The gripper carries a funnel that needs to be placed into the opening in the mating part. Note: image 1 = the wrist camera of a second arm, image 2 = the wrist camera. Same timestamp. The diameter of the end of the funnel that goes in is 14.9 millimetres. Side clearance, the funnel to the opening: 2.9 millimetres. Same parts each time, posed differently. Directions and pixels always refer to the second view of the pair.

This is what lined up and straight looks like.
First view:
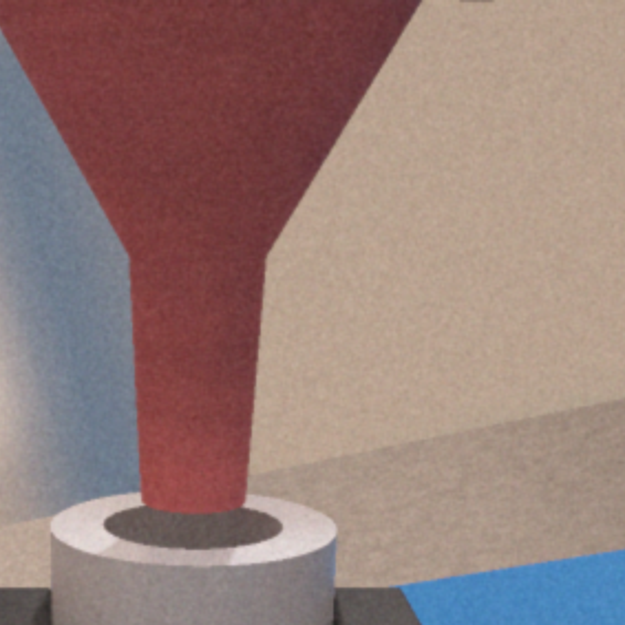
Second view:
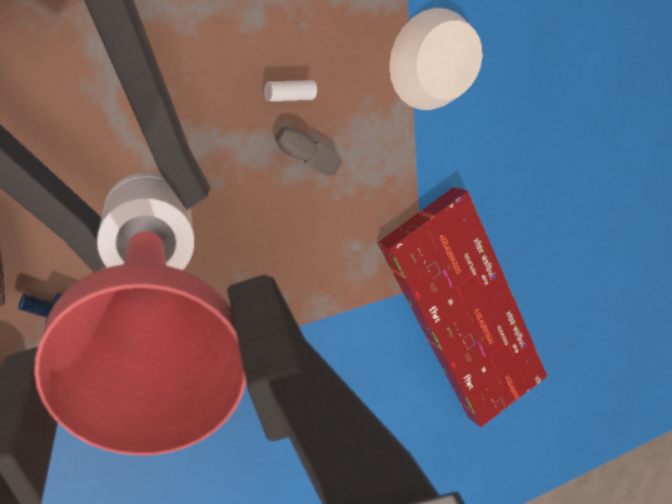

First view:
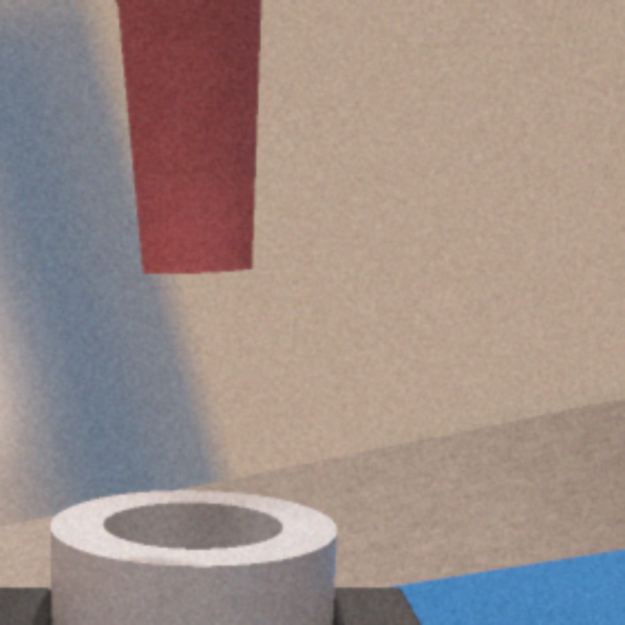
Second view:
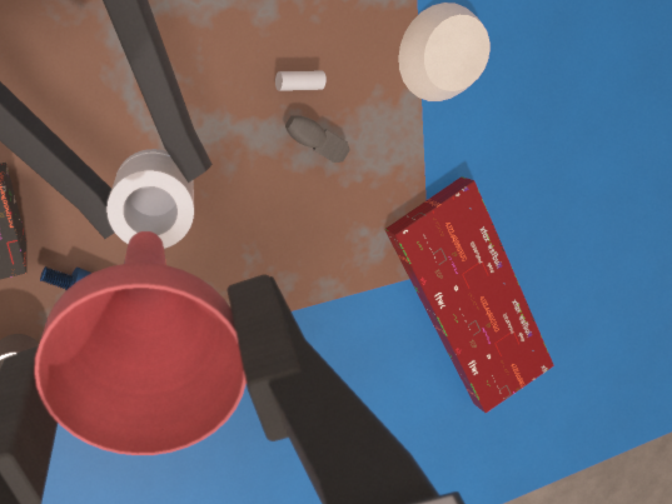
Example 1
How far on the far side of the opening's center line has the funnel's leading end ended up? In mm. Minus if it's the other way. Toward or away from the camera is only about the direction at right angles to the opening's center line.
0.3
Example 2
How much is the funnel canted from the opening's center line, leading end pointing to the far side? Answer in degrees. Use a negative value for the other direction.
0.8
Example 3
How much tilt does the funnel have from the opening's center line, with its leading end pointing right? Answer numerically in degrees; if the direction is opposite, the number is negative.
-3.0
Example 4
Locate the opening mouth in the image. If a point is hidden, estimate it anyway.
(150, 211)
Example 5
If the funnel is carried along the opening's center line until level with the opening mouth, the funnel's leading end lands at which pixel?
(150, 212)

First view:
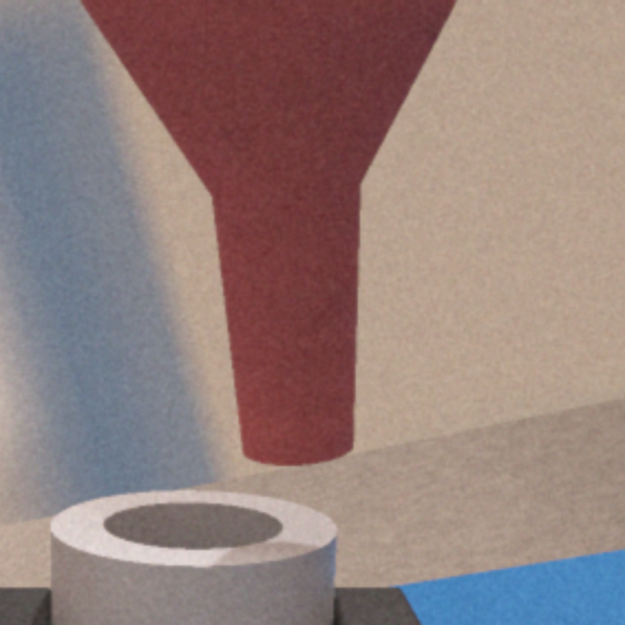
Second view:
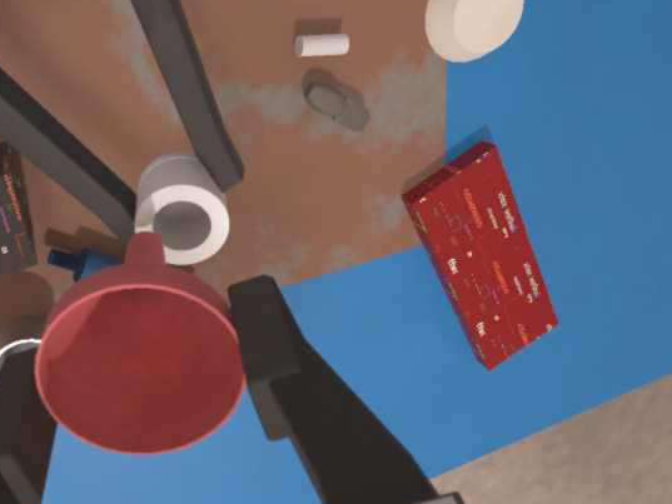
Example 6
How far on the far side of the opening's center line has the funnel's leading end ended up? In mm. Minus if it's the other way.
2.0
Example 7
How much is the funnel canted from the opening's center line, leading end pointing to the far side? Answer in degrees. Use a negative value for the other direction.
7.7
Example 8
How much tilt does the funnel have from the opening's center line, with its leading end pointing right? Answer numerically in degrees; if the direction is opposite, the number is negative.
-1.1
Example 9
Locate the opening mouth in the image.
(181, 226)
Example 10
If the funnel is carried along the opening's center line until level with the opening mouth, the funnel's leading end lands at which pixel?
(146, 230)

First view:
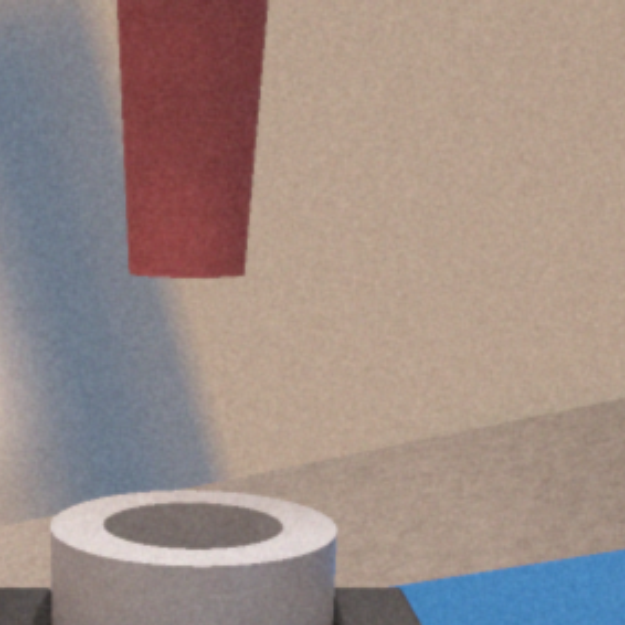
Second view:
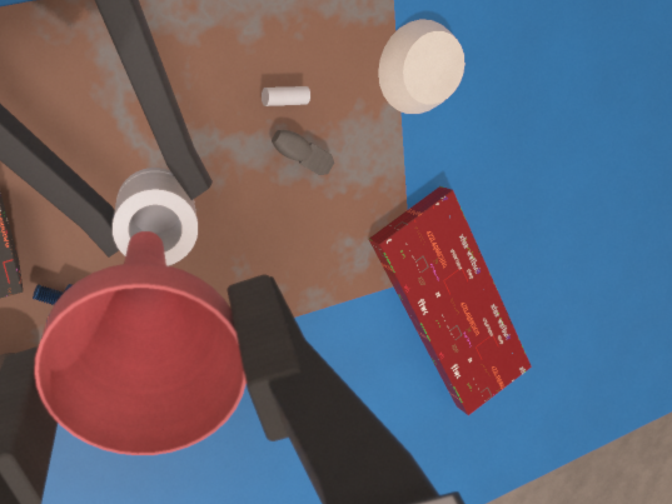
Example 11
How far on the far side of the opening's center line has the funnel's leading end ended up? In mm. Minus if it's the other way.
-6.6
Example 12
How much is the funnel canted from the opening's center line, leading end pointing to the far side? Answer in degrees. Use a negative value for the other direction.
-0.7
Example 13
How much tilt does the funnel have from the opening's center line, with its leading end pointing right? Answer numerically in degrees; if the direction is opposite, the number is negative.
0.0
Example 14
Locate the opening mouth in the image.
(155, 229)
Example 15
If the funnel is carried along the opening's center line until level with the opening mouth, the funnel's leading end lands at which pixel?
(146, 213)

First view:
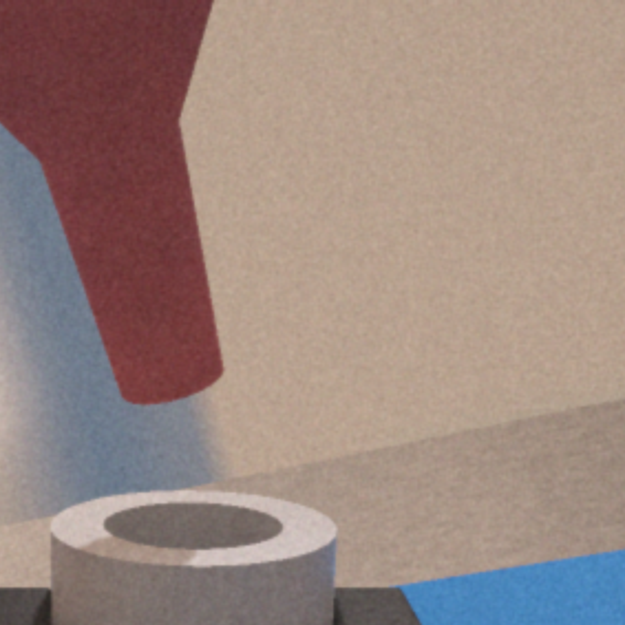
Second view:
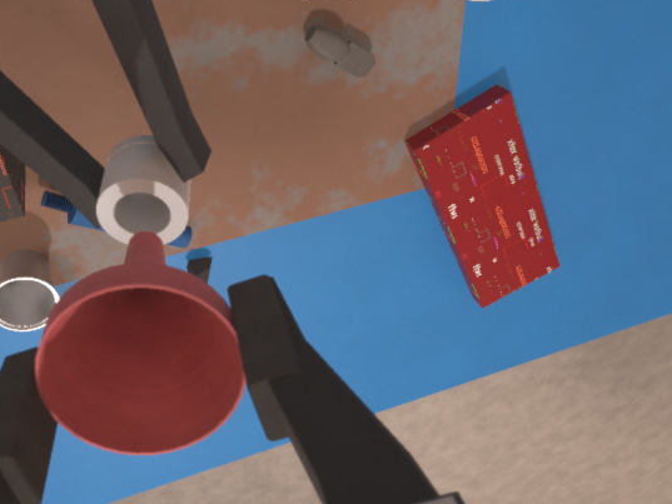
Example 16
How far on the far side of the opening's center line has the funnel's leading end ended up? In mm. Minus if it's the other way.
-0.8
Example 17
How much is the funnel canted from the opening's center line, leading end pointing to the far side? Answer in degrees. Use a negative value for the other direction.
19.1
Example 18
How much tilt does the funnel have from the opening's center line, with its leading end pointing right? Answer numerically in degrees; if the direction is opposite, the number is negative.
-2.4
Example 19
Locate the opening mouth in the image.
(142, 214)
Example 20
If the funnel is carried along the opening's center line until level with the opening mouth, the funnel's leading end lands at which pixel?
(150, 214)

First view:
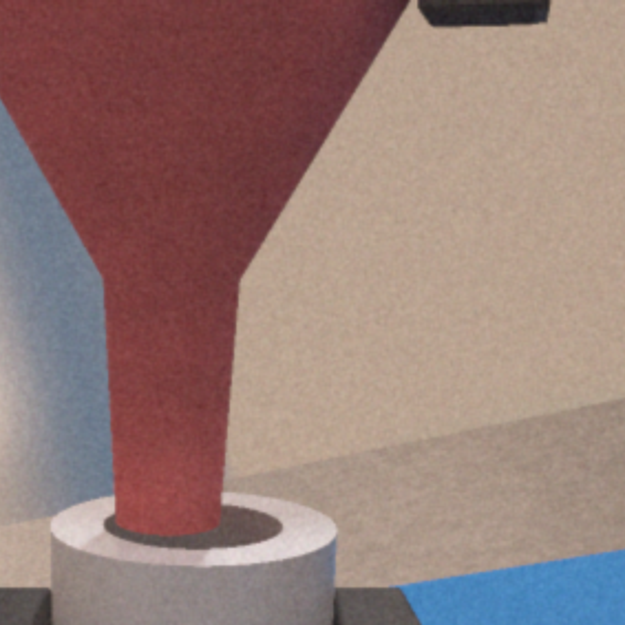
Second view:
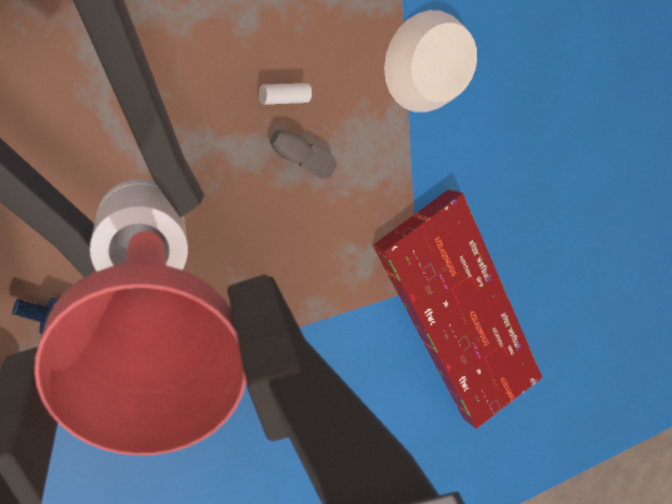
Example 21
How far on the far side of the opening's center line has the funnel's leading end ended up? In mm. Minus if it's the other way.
-1.9
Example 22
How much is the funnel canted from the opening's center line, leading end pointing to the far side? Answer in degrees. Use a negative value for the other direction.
0.2
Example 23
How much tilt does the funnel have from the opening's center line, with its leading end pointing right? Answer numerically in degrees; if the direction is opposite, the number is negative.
0.4
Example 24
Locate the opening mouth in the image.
(139, 251)
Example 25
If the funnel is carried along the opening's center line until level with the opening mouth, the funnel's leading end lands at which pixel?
(145, 246)
